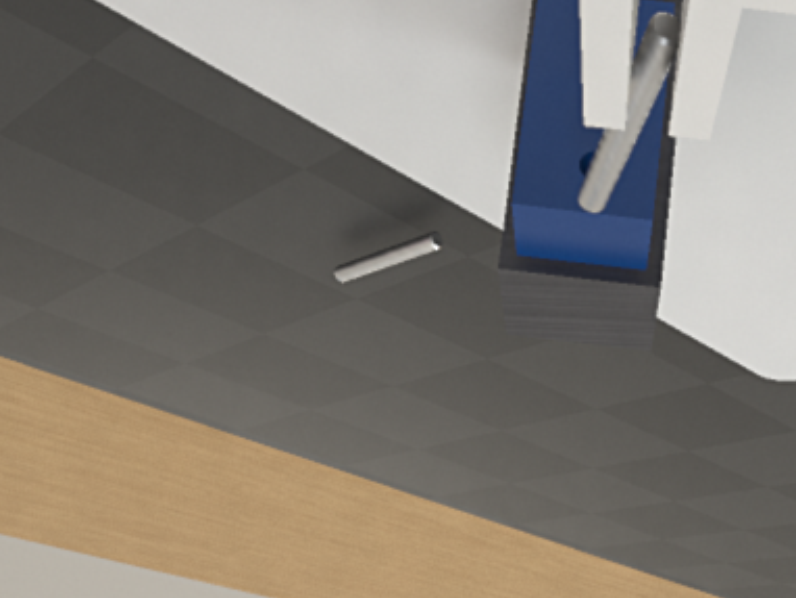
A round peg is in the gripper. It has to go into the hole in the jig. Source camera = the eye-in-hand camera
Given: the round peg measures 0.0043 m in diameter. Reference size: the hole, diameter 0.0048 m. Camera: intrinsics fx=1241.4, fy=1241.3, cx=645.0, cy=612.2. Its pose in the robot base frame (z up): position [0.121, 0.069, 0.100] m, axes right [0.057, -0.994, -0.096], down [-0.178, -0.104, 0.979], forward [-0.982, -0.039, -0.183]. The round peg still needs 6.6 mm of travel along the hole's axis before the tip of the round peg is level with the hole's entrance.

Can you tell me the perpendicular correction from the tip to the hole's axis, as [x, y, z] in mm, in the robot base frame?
[0.0, 0.4, -9.3]

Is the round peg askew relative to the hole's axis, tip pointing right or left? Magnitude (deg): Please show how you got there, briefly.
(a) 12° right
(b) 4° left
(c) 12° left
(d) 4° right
Tip at (591,200)
30 mm back along its center line: (646,75)
If it were straight, that would be at (595,76)
The difference has a component of 51.2 px right
At about 8.15 px/mm, that's 51.2 / 8.15 = 6.3 mm
Its back end leans asin(6.3 / 30) = 12° that way, so its tip points left
So: c

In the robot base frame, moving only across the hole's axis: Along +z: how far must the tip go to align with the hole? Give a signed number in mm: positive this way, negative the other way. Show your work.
Move right ≈ 0.3 mm, along [0.00, -1.00, -0.08]
Move farther from the camera ≈ 9.3 mm, along [0.00, 0.08, -1.00]
z: 0.3 × -0.08 + 9.3 × -1.0 = -9.3 mm
So: -9.3

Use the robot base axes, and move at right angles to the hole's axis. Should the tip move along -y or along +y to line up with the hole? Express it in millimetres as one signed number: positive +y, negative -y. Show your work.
Move right ≈ 0.3 mm, along [0.00, -1.00, -0.08]
Move farther from the camera ≈ 9.3 mm, along [0.00, 0.08, -1.00]
y: 0.3 × -1.0 + 9.3 × 0.08 = 0.4 mm
So: 0.4

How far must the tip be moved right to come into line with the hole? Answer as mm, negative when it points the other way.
0.3

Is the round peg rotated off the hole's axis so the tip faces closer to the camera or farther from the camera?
Closer

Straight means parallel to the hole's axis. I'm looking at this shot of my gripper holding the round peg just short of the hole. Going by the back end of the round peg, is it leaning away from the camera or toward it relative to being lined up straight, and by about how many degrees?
Away from the camera, 2°

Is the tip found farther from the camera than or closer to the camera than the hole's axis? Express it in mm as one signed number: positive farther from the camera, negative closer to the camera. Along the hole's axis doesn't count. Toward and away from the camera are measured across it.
-9.3

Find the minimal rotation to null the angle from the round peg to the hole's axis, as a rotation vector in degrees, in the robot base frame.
[0, -3, 12]
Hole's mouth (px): (594,165)
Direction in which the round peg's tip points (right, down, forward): [-0.27, 0.20, 0.94]
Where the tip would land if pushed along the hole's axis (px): (590,222)
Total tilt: 12°
